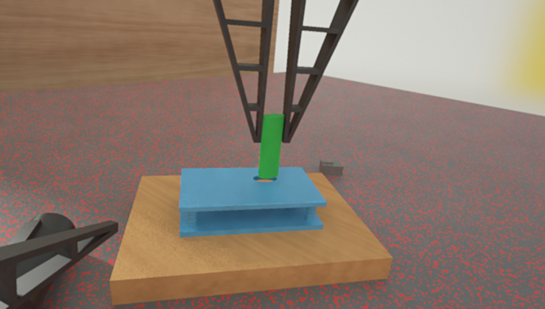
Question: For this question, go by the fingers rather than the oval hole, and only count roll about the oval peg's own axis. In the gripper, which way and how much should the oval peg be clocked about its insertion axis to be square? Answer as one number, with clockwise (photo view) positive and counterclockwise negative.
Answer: 20°
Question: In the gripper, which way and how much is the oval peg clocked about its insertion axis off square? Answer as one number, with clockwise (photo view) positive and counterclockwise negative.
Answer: -20°
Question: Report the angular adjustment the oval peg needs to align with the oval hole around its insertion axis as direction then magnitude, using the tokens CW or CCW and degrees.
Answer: CW 20
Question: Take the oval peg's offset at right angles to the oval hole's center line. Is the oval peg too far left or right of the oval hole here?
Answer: right
